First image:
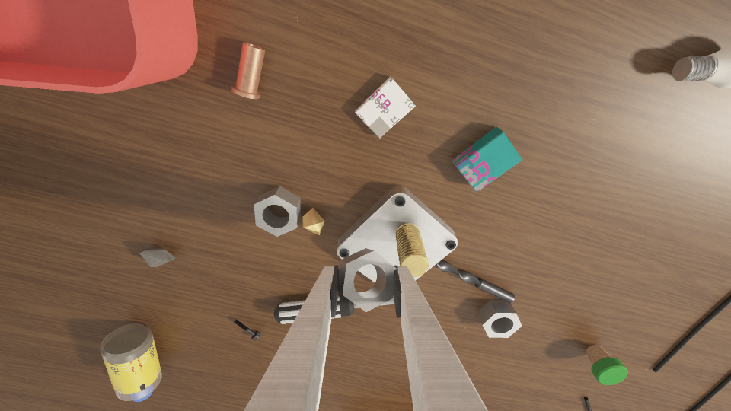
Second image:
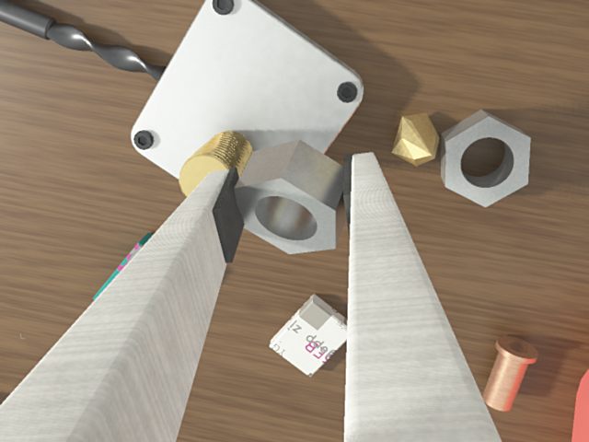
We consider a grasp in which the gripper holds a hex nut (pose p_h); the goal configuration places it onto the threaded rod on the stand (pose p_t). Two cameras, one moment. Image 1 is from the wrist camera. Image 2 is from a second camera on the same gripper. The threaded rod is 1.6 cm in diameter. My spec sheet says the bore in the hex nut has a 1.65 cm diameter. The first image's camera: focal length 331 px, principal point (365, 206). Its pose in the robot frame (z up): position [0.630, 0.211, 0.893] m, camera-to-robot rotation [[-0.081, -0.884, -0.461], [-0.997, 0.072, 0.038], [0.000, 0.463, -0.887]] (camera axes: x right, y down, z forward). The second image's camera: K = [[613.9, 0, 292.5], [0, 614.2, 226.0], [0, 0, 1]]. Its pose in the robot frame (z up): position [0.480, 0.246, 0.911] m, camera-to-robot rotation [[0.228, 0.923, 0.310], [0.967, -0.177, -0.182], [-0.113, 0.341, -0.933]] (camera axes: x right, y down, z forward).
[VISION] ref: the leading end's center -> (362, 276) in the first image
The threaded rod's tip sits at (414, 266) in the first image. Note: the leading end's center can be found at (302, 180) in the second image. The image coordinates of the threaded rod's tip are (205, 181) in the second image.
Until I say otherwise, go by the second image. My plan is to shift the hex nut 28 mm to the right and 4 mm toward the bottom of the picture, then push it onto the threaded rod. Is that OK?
Not yet. That move goes the wrong way. Tilt the hex nut's tail end 13.3° to the right and 30.4° toward the top of the picture, pivoting on its leading end. Shift the hex nut 28 mm to the left and 4 mm toward the bottom of the picture. Then slide it straight on.
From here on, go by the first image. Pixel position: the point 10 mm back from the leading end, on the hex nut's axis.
(367, 279)
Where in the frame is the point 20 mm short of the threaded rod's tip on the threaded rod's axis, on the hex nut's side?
(419, 292)
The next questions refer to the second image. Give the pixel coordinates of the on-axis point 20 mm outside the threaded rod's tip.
(185, 203)
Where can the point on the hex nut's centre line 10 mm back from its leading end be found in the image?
(290, 208)
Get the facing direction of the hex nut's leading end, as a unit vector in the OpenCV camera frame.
[0.32, -0.75, 0.58]
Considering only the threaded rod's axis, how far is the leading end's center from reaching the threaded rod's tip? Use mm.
9 mm
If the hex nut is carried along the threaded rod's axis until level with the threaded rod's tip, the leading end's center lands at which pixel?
(305, 171)
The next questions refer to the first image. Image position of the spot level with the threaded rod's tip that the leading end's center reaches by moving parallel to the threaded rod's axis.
(362, 265)
